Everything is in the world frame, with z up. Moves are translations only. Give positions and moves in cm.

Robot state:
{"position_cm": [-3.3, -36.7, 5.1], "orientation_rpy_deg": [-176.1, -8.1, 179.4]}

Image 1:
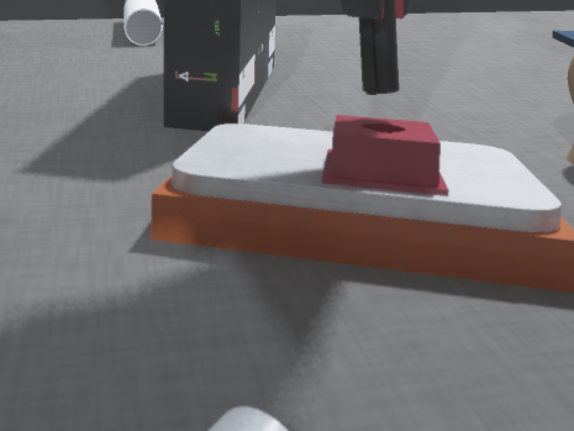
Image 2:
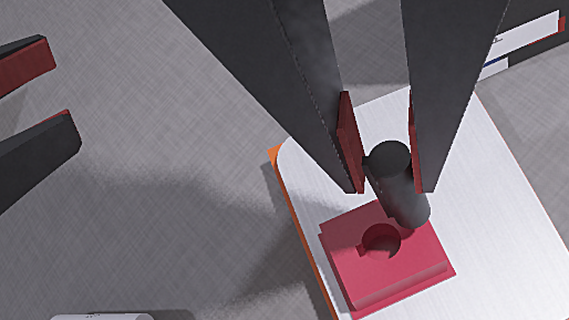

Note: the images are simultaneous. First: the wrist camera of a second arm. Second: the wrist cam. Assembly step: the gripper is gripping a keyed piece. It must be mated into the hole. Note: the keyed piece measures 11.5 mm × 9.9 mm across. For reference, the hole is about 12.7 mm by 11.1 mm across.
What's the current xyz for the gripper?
[-3.3, -36.7, 5.1]
